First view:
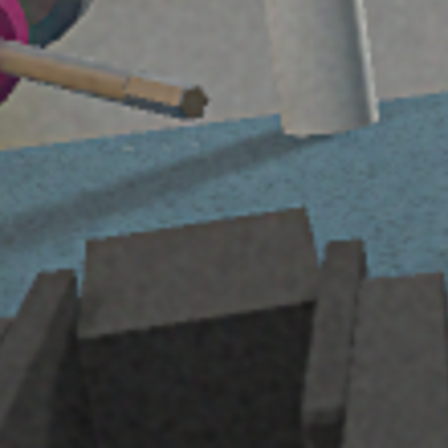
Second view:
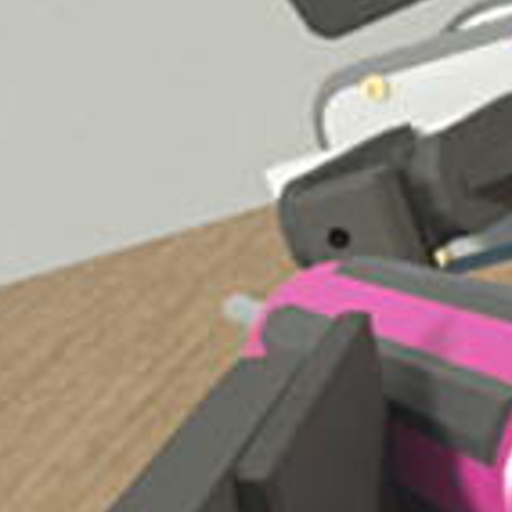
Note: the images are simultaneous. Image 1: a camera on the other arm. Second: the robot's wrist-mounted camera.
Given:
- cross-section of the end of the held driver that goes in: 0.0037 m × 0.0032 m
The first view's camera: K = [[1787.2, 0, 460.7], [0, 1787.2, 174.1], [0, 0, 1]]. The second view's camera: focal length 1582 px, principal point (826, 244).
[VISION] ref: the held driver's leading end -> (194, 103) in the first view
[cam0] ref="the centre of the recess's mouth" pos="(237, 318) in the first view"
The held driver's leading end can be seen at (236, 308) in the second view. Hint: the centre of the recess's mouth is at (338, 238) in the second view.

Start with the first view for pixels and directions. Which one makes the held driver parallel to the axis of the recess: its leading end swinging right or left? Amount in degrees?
31° left
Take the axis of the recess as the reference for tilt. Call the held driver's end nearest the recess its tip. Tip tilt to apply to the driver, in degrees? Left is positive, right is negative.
+31°
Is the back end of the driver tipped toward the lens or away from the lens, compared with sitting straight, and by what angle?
Away from the lens, 5°
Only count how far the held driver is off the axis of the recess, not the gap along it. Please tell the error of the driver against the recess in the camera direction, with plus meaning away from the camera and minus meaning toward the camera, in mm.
-0.8 mm
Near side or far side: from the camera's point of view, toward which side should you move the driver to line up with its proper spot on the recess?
Far side
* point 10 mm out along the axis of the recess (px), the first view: (231, 265)
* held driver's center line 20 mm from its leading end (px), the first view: (90, 77)
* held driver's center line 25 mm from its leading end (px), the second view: (282, 328)
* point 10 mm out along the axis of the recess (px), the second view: (319, 252)
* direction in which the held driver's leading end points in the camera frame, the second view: [-0.53, -0.06, 0.85]
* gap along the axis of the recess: 50.2 mm
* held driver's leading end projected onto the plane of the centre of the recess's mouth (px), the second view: (347, 229)
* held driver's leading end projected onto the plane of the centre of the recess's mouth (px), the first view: (209, 310)
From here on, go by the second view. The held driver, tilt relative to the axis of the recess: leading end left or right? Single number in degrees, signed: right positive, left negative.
-31
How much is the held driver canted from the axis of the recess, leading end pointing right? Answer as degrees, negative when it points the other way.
-31
